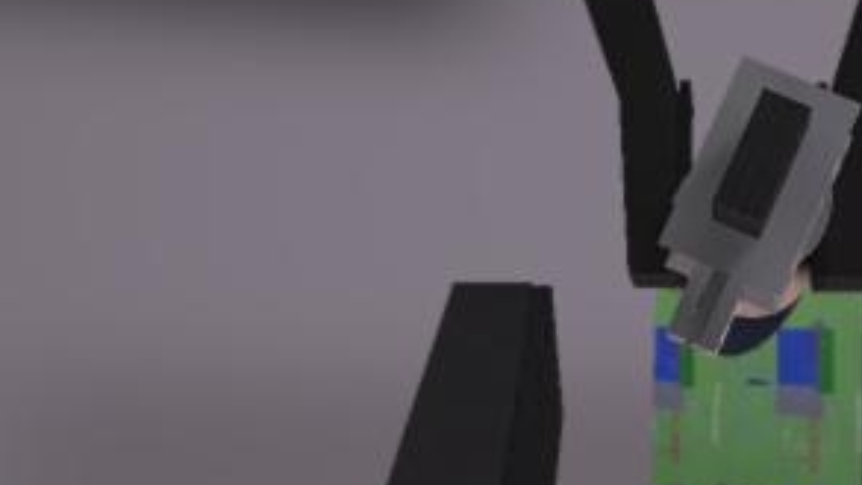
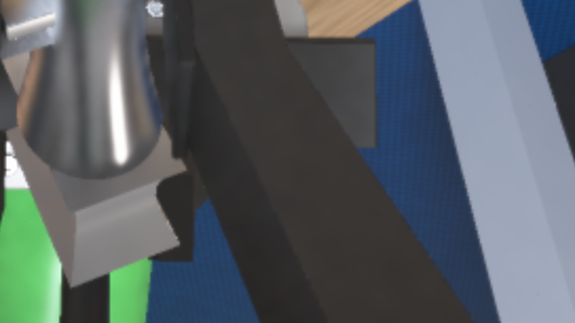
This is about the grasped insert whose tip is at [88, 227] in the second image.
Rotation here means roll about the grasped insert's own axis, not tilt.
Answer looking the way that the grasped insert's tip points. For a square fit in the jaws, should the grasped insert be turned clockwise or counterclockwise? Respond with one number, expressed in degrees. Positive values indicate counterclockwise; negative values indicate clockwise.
-22

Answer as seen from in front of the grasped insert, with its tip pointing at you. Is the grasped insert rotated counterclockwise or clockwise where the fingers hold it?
clockwise

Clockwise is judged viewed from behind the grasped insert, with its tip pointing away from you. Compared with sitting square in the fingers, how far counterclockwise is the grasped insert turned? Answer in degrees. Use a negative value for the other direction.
22
